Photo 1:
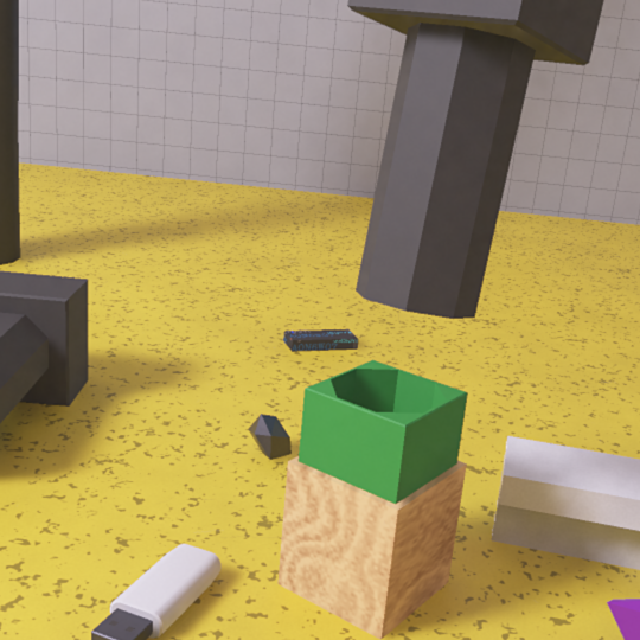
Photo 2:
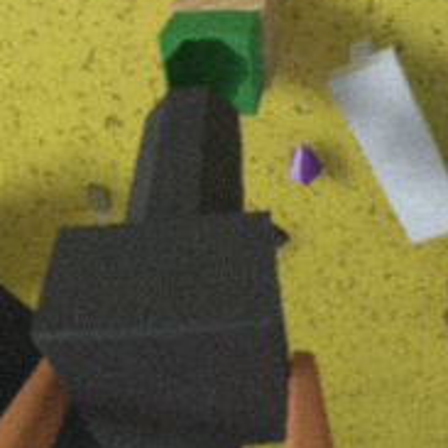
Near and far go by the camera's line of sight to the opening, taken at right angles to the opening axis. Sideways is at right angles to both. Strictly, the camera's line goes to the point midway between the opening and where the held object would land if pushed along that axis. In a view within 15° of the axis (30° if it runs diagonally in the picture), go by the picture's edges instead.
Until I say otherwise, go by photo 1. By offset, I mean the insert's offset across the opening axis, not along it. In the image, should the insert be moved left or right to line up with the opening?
Left
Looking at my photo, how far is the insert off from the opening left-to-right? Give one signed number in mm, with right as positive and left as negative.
+5 mm
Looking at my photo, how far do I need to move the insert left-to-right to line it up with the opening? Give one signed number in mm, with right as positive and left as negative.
-5 mm
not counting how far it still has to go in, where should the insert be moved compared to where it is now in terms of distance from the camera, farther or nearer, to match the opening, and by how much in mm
farther, 2 mm
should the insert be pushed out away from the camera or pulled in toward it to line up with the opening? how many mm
pushed out away from the camera, 2 mm
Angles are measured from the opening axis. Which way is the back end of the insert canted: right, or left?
It's canted right.
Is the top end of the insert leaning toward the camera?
No
